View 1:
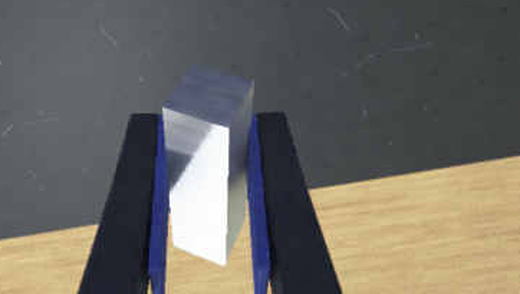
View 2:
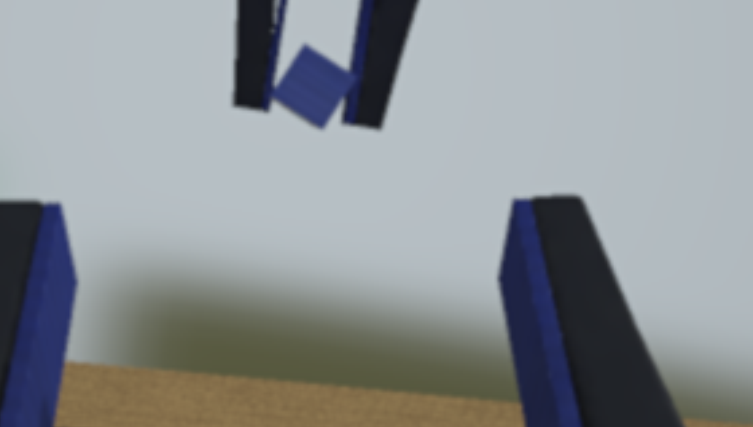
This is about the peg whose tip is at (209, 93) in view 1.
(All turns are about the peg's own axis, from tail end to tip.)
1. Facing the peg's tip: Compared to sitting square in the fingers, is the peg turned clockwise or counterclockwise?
Clockwise
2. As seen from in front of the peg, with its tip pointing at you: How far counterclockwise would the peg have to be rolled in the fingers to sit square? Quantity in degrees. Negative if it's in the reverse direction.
24
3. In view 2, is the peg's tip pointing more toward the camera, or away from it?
Toward
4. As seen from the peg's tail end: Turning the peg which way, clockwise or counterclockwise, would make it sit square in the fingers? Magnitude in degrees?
24° clockwise
